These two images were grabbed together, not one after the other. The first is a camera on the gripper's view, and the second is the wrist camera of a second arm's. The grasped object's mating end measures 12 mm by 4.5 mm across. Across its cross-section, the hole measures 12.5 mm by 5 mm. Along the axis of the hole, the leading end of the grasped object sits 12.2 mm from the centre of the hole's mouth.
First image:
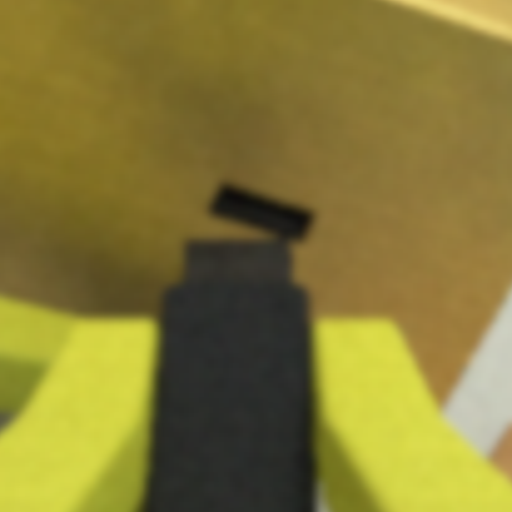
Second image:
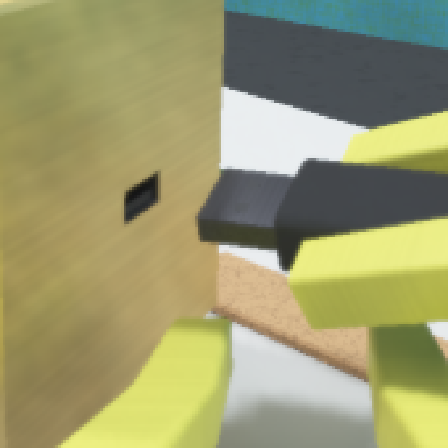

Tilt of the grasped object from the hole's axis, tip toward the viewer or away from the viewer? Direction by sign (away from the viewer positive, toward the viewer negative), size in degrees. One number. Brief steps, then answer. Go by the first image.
If it were straight, the grasped object would be seen about 36° from end-on
It's seen about 35° from end-on
Its rear end leans 36 - 35 = 1° toward the viewer, so its tip points away from the viewer
Answer: 1
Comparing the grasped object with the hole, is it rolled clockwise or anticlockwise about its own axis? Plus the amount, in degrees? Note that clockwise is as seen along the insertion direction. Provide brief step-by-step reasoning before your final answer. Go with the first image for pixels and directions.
Across its tip, its midline runs from [185, 253] to [291, 253]
Matched to the hole, that would run from [188, 237] to [287, 269]
So it's rolled about 21° anticlockwise
Answer: 21 degrees anticlockwise
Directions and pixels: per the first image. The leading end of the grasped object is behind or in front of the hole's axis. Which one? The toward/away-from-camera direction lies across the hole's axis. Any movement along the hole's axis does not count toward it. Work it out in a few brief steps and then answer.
The first image: tip at [238, 253], hole at [262, 213]
The second image: tip at [212, 203], hole at [142, 196]
Let g be the gap along the axis, d the offset away from the first image's camera, and s the offset to the right in the first image
s ≈ -2.7 mm
In the first image it looks 4.5 mm out along the axis: 0.56 g + 0.83 d + 0.01 s = 4.5
In the second image it looks 9.7 mm out along the axis: 0.92 g + 0.25 d + 0.3 s = 9.7
Solving: g = 12.2 mm, d = -2.8 mm
Answer: in front
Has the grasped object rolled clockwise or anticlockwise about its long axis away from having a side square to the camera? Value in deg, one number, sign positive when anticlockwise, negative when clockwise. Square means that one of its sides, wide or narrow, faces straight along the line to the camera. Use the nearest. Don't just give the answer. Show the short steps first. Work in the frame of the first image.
Across its tip, its midline runs from [185, 253] to [291, 253]
Square to the camera, that would run from [185, 252] to [291, 255]
So it's rolled about 2° anticlockwise
Answer: 2
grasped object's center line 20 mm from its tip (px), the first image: [235, 364]
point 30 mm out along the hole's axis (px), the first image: [262, 374]
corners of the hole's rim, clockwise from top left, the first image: [220, 181], [318, 212], [302, 244], [205, 213]
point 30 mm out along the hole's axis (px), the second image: [338, 223]
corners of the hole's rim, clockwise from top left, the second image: [124, 192], [160, 169], [159, 201], [124, 225]
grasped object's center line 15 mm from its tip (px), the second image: [313, 216]
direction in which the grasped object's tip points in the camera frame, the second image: [-0.96, -0.11, 0.27]
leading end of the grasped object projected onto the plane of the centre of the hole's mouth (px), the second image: [132, 192]
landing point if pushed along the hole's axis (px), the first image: [239, 193]
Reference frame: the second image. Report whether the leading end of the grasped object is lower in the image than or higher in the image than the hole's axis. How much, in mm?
0.4 mm higher
